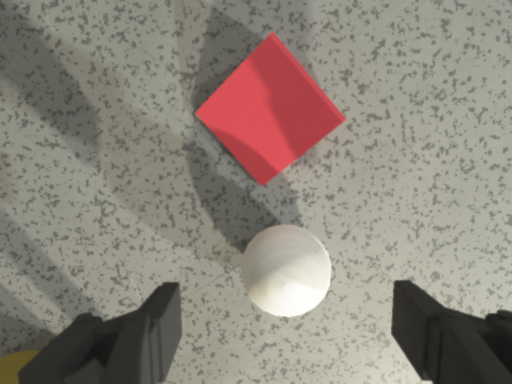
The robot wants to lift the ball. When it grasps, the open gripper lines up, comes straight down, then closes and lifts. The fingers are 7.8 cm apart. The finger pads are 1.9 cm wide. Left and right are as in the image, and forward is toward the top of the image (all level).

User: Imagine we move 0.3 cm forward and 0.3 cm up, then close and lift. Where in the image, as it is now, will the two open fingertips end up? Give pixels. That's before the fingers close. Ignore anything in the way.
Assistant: (178, 305) and (394, 303)

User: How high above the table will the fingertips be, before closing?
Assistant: 4.2 cm

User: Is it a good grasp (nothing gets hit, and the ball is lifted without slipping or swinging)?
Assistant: No
